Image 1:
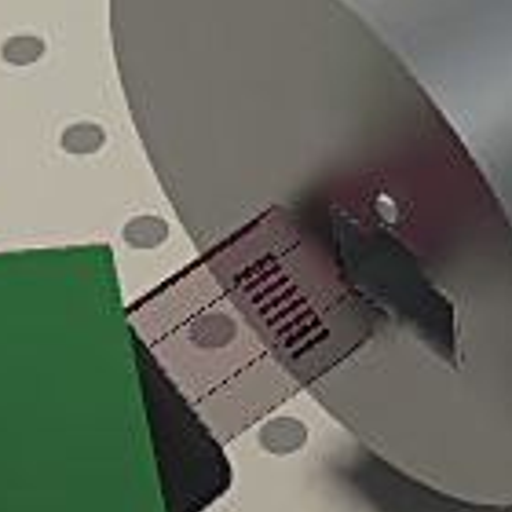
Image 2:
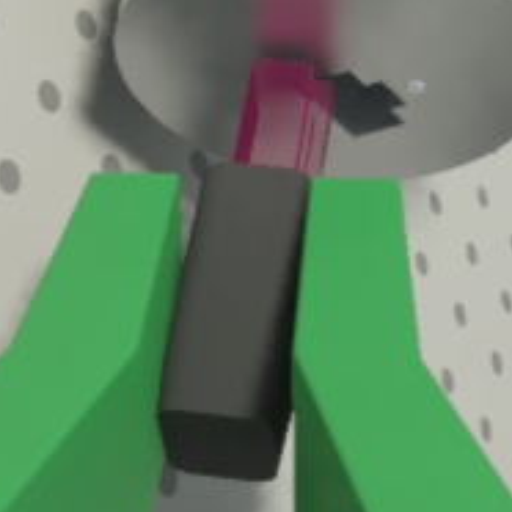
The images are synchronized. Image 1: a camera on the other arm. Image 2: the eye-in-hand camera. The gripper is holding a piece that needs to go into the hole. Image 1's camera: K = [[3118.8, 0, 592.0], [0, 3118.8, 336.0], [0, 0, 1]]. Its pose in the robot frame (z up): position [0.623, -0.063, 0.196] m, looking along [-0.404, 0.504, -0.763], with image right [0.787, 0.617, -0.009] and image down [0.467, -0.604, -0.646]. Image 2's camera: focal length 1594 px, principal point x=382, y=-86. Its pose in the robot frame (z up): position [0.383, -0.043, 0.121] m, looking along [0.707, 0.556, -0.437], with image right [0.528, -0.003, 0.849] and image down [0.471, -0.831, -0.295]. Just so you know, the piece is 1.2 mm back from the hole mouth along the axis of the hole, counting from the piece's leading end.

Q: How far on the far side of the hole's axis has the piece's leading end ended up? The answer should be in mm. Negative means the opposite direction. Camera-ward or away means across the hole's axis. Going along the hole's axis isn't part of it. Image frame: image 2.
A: -3.8

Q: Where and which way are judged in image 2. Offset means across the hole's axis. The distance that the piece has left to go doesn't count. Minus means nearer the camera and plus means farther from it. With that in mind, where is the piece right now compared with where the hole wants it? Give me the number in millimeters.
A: -3.8 mm

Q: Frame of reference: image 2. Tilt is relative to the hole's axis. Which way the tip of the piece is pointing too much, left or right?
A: It points too much to the right.

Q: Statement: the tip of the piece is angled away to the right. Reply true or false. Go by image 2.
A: true

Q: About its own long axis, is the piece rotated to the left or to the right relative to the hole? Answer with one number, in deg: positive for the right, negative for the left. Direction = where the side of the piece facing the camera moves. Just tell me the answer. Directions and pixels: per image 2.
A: 32

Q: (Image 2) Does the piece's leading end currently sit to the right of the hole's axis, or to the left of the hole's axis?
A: left

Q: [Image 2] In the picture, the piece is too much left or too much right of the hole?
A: Too much left

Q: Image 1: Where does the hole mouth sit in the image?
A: x=397, y=290

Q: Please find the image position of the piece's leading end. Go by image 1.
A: x=316, y=277

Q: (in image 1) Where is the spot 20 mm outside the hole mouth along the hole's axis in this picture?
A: x=176, y=448

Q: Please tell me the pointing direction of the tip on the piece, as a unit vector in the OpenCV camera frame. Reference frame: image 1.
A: [0.73, -0.55, 0.40]

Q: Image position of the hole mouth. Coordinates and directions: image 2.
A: x=352, y=104

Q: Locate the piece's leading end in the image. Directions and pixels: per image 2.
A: x=285, y=87

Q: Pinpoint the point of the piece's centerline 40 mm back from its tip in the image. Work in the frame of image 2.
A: x=221, y=430

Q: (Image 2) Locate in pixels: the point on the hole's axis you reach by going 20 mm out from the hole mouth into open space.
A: x=337, y=261

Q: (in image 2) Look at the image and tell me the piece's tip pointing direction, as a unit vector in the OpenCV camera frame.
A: [0.12, -0.76, 0.64]

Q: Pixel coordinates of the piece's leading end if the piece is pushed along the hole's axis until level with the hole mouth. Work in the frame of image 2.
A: x=286, y=79

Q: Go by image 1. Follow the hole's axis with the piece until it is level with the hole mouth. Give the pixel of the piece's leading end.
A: x=329, y=269
